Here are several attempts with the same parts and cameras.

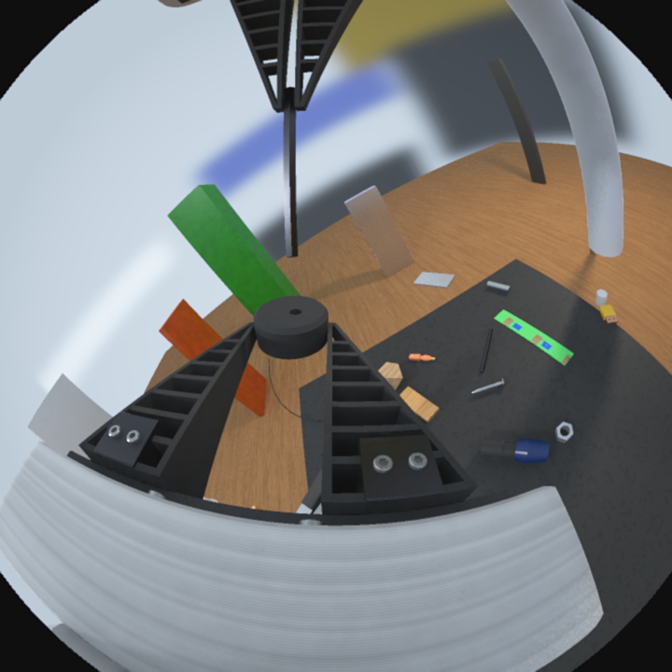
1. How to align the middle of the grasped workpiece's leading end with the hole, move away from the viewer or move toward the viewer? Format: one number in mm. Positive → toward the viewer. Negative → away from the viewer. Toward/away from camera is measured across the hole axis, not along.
0.1
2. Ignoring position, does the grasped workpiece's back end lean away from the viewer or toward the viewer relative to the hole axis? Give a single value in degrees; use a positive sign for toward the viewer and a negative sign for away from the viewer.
-8.0
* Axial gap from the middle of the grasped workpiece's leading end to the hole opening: 27.8 mm

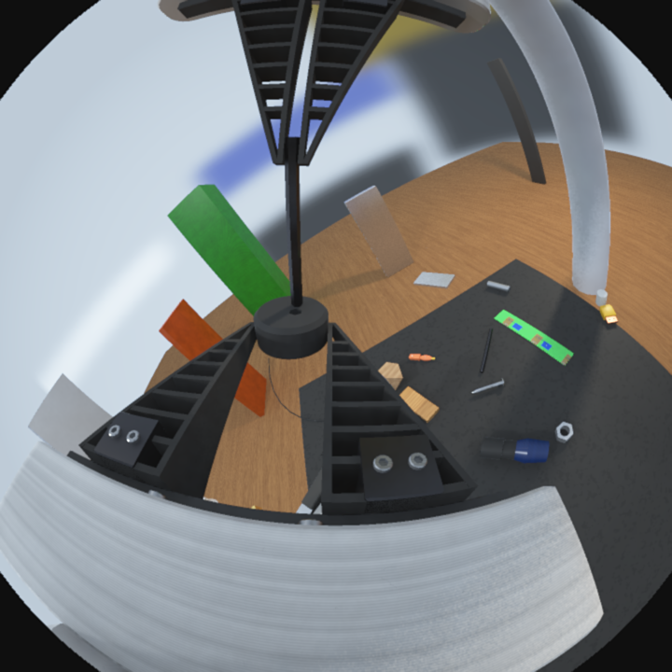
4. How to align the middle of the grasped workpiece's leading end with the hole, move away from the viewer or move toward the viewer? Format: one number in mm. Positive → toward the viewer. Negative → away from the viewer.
6.8
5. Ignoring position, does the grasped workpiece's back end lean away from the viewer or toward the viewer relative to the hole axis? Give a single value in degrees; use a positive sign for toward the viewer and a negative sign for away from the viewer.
7.9
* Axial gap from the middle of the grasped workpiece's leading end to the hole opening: 0.5 mm
